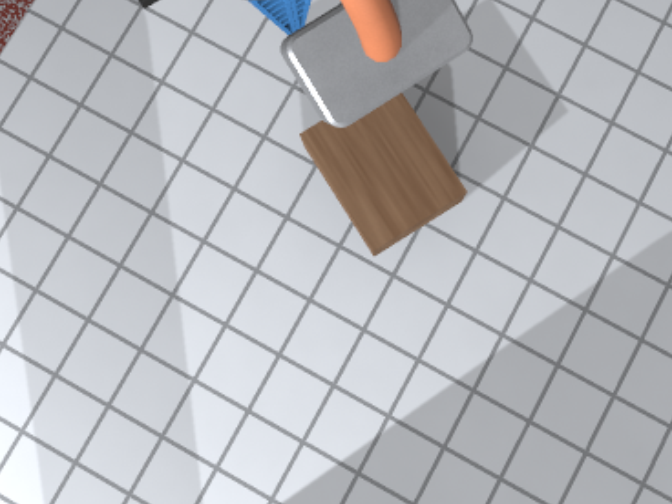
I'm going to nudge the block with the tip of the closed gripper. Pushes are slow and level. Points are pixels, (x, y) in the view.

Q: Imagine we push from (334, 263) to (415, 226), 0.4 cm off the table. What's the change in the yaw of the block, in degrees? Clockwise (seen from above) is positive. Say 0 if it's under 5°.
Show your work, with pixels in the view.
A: In the view, it goes mostly right.
The center of mass is at (382, 168).
The push's line passes below the center of mass.
Pushing right, below the center of mass, turns it counterclockwise.
Answer: -35
